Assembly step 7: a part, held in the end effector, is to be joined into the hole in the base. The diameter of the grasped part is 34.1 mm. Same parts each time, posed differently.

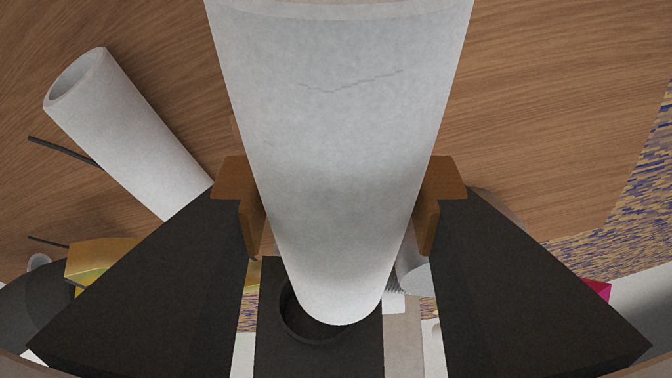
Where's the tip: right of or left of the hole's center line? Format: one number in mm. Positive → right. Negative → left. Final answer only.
10

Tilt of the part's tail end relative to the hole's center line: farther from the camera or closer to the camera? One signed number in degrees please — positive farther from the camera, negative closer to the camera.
0

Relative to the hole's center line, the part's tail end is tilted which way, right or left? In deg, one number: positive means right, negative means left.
0

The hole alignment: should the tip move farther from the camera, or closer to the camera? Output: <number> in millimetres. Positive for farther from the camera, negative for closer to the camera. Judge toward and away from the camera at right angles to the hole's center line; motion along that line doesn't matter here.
0
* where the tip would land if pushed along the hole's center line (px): (338, 299)

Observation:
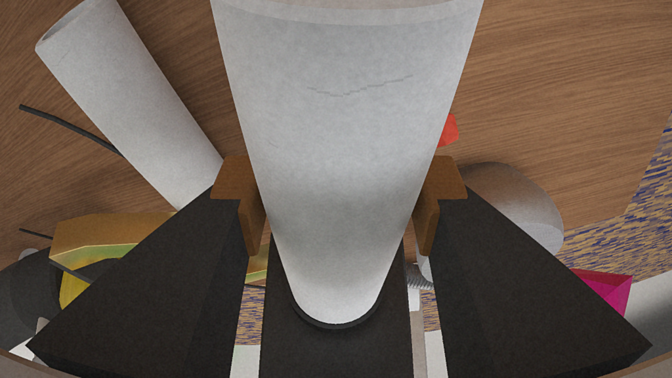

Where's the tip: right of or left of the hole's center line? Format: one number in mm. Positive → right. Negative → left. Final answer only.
0

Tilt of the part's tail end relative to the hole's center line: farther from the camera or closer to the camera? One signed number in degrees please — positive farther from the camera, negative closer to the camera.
-3

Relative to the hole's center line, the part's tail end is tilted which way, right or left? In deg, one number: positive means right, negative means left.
1

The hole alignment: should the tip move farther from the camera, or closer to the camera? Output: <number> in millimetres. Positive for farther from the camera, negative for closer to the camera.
0
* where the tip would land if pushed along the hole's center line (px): (335, 281)

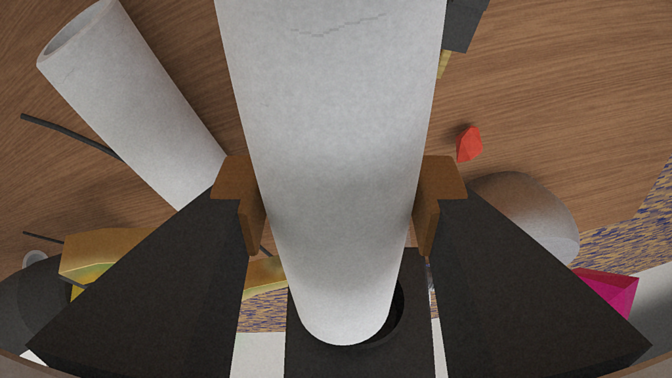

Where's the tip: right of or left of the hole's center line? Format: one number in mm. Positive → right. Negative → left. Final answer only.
-6

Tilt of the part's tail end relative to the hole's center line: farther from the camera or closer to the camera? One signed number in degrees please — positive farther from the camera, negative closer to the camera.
8

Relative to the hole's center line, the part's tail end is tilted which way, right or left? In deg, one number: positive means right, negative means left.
-2

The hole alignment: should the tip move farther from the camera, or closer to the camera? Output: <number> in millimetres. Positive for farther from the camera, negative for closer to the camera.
2
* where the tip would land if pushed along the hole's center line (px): (343, 304)

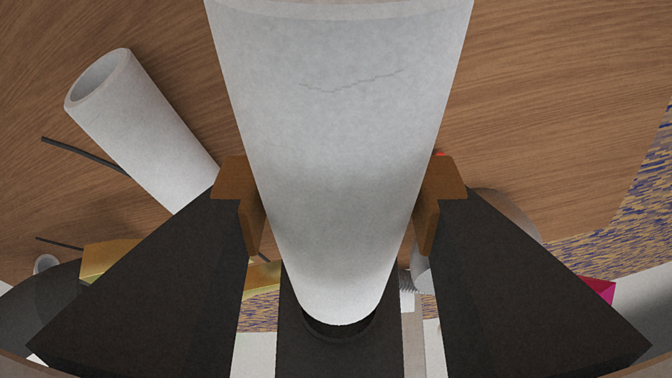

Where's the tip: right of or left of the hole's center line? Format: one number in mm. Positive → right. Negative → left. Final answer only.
0

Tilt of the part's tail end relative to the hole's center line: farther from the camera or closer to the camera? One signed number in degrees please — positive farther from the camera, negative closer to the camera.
0

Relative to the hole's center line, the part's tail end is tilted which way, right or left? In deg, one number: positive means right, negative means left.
0

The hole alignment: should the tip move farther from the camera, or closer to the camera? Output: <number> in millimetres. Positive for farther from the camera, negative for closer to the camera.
0
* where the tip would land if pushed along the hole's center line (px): (338, 301)

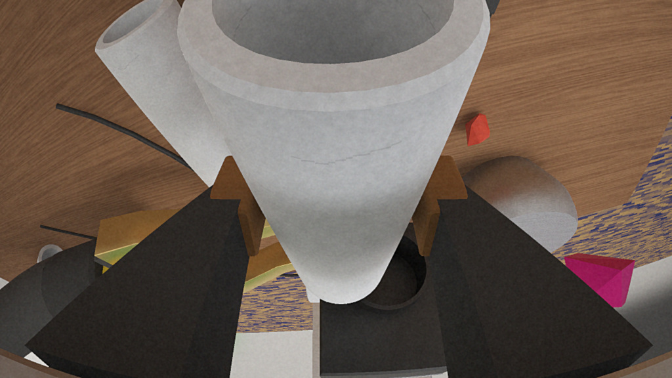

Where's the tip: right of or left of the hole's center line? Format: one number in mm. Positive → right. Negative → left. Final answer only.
-19

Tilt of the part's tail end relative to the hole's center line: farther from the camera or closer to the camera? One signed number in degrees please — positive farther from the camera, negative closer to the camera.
-8

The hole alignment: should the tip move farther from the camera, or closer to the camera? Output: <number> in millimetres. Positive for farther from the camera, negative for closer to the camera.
6
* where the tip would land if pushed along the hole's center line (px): (340, 272)

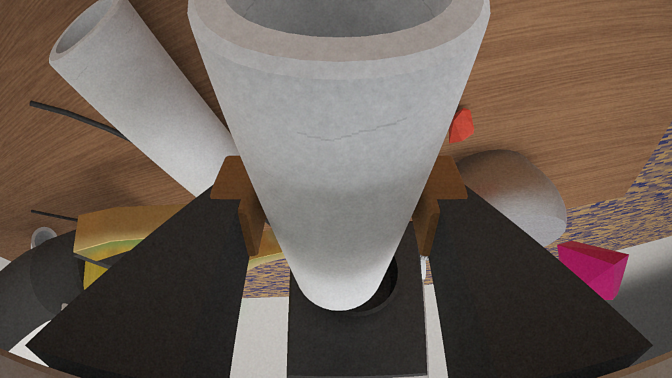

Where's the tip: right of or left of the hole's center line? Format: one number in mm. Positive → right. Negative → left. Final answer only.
-7

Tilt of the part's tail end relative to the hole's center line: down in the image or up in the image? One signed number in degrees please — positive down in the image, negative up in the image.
0

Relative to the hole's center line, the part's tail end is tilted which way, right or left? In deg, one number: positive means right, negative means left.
0

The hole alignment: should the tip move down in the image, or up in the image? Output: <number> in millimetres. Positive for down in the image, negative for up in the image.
-1
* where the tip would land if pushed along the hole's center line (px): (338, 273)

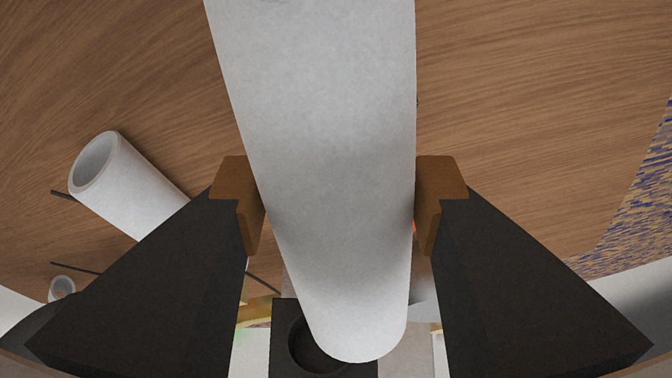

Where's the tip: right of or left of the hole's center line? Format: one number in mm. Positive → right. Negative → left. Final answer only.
18

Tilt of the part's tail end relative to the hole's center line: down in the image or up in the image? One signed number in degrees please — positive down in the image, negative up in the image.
-16

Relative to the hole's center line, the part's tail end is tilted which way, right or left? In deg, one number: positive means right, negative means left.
-5

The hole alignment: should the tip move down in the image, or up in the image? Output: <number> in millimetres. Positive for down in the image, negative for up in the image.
0
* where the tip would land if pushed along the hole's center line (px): (356, 342)

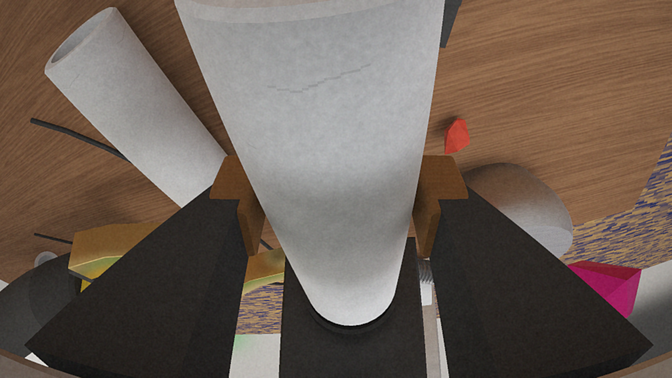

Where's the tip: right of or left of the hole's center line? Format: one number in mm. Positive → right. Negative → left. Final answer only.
0

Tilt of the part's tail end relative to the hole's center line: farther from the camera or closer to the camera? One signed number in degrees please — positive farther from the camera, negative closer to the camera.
0

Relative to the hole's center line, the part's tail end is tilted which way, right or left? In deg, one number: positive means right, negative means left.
-2

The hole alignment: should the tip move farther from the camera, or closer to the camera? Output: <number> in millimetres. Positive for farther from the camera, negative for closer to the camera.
0
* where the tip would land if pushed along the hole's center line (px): (351, 287)
